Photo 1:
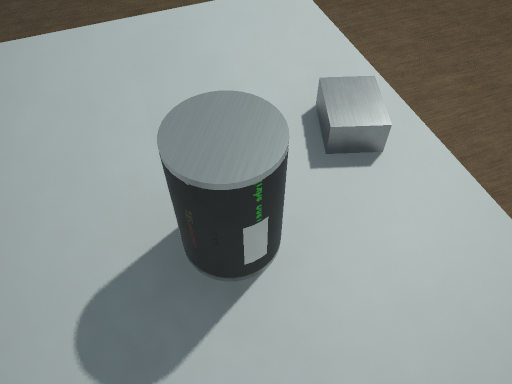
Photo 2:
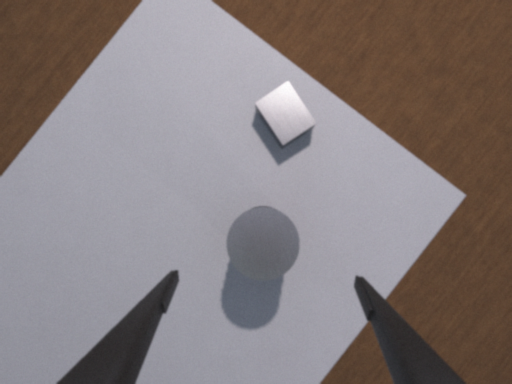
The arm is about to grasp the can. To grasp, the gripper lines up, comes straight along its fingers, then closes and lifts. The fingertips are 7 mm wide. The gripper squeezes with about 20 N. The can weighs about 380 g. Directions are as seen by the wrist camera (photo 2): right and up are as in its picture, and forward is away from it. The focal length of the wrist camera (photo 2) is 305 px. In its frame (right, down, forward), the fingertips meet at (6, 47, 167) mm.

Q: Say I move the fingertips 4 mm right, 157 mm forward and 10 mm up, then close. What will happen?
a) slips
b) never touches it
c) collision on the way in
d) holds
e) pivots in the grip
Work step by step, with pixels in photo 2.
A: Open fingertips: (219, 225) and (309, 227)
Their height above the table: 94 mm
Way in: clear.
The fingers overlap it by 20 mm from their tips.
Width at the pads: 72 mm
Once gripped, the pads press on it about 10° from head-on.
Weight: about 380 g
Center of mass: (263, 237)
The pads can hold that.
Answer: d

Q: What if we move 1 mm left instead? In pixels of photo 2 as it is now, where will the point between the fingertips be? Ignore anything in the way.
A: (263, 277)

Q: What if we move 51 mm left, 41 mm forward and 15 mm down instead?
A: (189, 283)

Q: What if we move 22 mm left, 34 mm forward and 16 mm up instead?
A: (231, 239)

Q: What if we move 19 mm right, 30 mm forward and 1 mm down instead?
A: (294, 266)
